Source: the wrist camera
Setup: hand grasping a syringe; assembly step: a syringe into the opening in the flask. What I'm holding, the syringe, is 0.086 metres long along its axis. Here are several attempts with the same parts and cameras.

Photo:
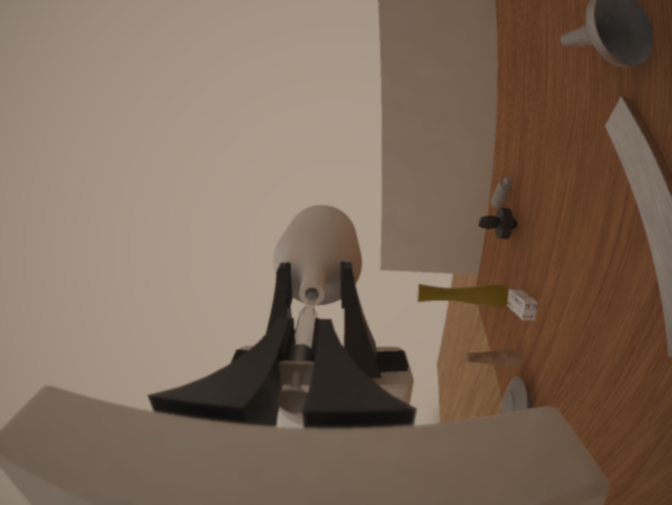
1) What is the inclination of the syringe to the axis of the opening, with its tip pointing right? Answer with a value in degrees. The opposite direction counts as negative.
0

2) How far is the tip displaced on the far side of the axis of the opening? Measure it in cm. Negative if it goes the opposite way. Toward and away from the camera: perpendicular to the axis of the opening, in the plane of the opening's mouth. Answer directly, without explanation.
0.00

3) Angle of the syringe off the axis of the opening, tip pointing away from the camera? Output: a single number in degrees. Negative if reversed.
0

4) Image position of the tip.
(311, 295)

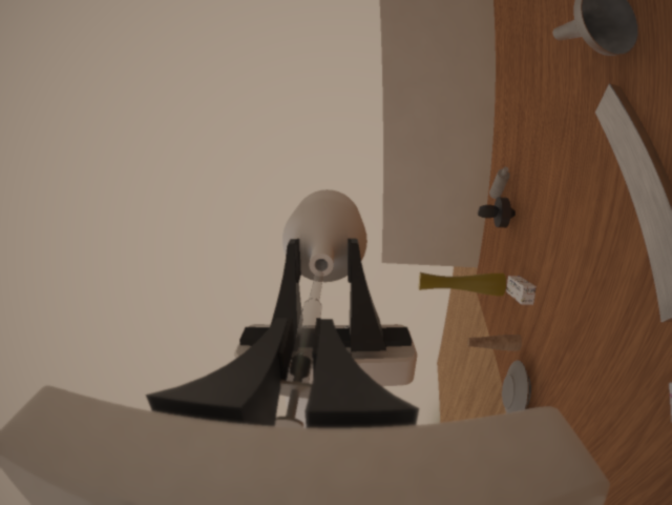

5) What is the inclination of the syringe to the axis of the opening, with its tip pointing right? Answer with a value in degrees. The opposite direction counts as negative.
2

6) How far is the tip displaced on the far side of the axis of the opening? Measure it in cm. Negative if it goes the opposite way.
-0.18

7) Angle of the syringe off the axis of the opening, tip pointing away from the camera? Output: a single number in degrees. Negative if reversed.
-20

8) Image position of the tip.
(319, 273)

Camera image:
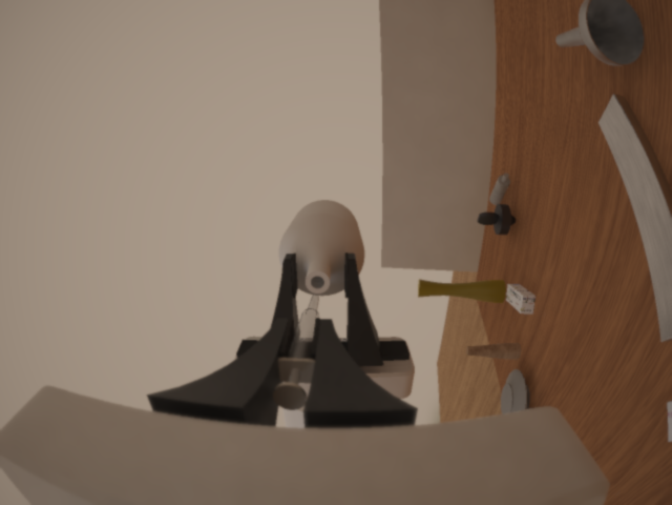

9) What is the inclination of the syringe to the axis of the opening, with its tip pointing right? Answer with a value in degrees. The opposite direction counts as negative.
2

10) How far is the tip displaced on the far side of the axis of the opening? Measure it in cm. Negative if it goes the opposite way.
0.45

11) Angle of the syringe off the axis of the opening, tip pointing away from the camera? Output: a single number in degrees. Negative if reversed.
2

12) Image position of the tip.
(315, 297)

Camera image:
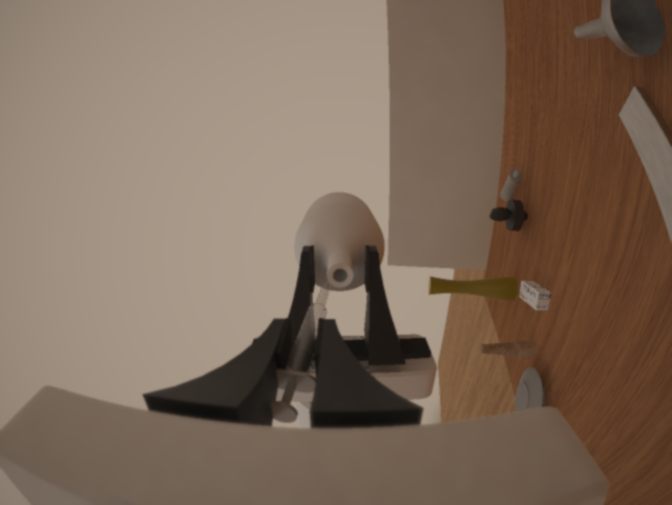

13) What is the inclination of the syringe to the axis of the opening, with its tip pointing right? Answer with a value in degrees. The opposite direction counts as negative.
9

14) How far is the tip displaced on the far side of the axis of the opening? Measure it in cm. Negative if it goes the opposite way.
0.53

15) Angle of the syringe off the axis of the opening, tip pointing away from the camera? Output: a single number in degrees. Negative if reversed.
-9

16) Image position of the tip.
(326, 285)

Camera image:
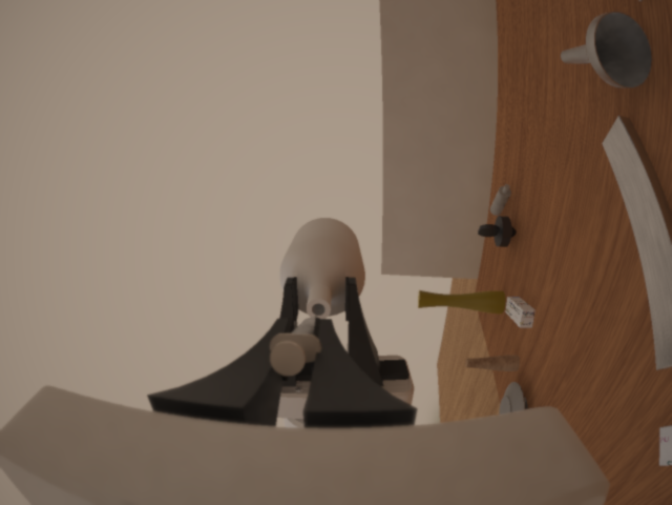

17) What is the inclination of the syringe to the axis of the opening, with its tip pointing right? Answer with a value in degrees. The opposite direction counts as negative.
5

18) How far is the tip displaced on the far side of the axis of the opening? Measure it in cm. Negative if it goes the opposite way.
0.14

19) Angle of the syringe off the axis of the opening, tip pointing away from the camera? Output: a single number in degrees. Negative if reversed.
20

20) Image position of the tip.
(315, 319)
